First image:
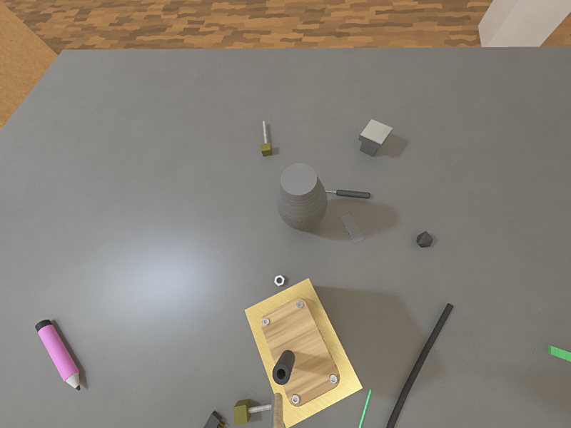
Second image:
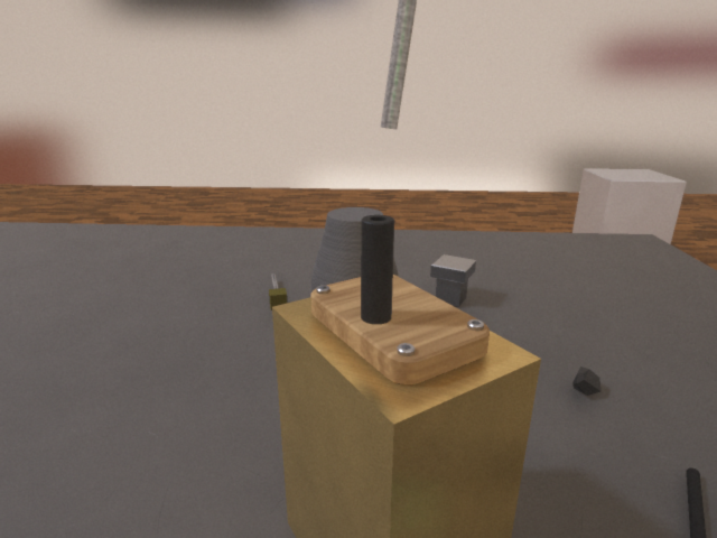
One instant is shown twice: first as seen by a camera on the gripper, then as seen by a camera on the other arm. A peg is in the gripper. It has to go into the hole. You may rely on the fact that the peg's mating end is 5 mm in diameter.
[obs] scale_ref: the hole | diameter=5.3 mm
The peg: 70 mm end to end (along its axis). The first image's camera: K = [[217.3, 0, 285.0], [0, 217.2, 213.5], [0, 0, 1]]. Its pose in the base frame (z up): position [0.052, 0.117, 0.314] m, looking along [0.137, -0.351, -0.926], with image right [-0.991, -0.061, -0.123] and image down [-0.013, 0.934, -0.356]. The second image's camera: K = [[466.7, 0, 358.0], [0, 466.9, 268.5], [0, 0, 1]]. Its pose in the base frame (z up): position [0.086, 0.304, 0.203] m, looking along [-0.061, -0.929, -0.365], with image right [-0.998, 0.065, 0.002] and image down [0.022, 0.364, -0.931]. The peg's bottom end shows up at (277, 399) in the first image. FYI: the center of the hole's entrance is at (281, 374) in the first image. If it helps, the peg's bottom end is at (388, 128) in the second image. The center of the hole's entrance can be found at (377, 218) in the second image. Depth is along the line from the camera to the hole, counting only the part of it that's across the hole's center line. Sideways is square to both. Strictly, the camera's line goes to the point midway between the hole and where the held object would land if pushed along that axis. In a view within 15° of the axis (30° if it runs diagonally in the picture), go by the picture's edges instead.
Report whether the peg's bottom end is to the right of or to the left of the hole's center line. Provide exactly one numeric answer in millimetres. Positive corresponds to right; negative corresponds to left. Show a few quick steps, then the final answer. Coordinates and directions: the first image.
Tip at (277, 399), hole at (281, 374)
Gap along the axis ≈ 27.8 mm
Pushed straight in, it lands at (285, 378)
Its miss has a component of 5.4 px right
Scale that way ≈ 1.82 px/mm
Offset = 5.4 / 1.82 = 3.0 mm
Answer: 3.0

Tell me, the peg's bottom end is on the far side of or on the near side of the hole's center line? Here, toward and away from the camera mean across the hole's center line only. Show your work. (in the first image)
The first image: tip at (277, 399), hole at (281, 374)
The second image: tip at (388, 128), hole at (377, 218)
Let g be the gap along the axis, d the offset away from the first image's camera, and s the offset to the right in the first image
s ≈ 3.0 mm
In the first image it looks 8.9 mm out along the axis: 0.3 g + 0.95 d - 0.03 s = 8.9
In the second image it looks 26.4 mm out along the axis: 0.96 g - 0.25 d - 0.07 s = 26.4
Solving: g = 27.9 mm, d = 0.7 mm
Answer: far side

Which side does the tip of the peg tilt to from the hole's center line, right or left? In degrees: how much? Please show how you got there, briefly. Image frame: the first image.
Tip at (277, 399)
20 mm back along its center line: (276, 419)
If it were straight, that would be at (269, 422)
The difference has a component of 6.1 px right
At about 2.87 px/mm, that's 6.1 / 2.87 = 2.1 mm
Its back end leans asin(2.1 / 20) = 6° that way, so its tip points left
Answer: 6° left

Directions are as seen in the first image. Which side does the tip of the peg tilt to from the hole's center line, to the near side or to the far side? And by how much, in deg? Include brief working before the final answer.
Tip at (277, 399)
20 mm back along its center line: (276, 419)
If it were straight, that would be at (269, 422)
The difference has a component of 6.9 px to the near side
At about 3.24 px/mm, that's 6.9 / 3.24 = 2.1 mm
Its back end leans asin(2.1 / 20) = 6° that way, so its tip points to the far side
Answer: 6° to the far side
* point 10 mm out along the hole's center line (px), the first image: (278, 380)
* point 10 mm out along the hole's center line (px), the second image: (378, 187)
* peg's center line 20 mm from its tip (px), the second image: (399, 54)
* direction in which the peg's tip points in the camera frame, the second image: [-0.14, 0.95, 0.30]
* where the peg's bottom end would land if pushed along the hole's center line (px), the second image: (386, 220)
